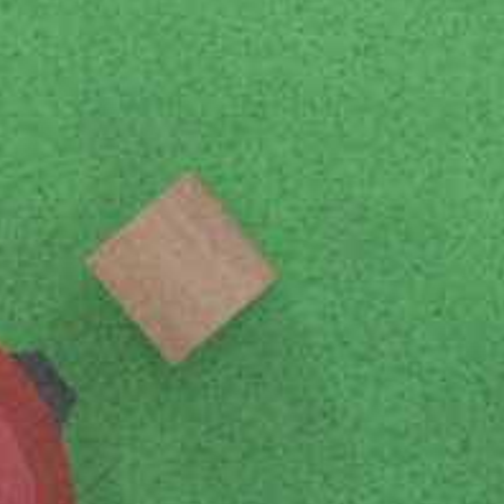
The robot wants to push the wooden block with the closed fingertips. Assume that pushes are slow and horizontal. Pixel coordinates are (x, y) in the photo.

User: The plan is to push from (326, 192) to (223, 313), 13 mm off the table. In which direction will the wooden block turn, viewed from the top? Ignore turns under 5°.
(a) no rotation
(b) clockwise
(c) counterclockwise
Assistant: b
